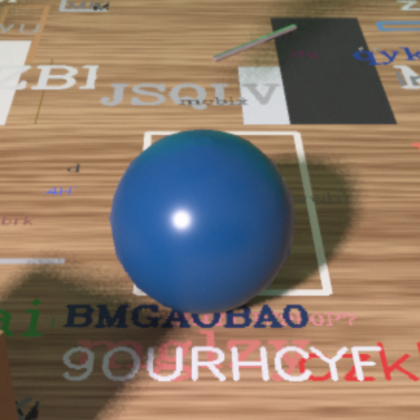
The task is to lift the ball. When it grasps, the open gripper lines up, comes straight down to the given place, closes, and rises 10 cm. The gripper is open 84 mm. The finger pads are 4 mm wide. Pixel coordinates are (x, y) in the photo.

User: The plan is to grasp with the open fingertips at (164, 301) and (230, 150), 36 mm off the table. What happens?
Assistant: It's held firmly, and lifts cleanly.
